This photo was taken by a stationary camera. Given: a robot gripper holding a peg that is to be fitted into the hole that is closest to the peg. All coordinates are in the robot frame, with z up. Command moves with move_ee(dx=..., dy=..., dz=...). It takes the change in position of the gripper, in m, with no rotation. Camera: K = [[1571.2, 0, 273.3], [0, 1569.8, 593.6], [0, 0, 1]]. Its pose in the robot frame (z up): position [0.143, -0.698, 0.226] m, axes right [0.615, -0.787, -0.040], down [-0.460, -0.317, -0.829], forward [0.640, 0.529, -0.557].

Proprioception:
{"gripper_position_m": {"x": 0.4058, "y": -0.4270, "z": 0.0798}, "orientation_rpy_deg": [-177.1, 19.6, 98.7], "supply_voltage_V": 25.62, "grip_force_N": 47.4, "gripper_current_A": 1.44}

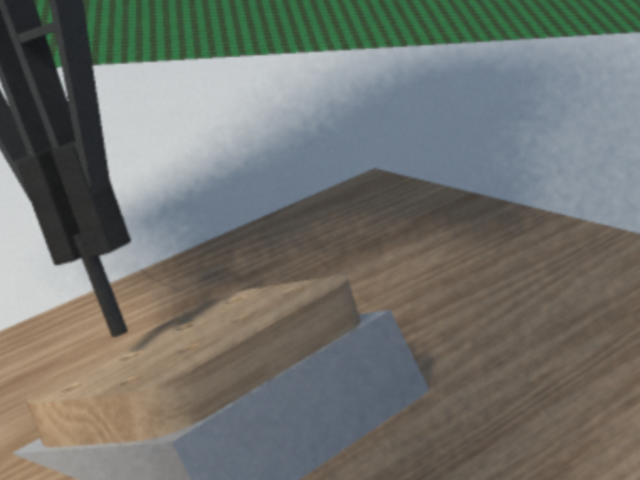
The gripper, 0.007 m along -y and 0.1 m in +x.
move_ee(dx=0.1000, dy=-0.0070, dz=0.0000)
